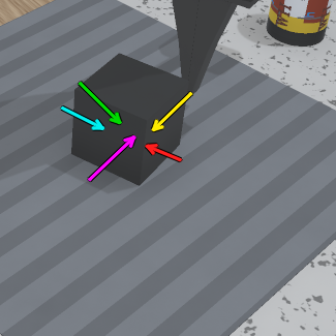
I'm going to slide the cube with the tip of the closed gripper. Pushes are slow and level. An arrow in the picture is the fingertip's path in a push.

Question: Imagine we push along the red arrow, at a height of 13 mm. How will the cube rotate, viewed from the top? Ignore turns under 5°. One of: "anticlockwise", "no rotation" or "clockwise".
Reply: no rotation
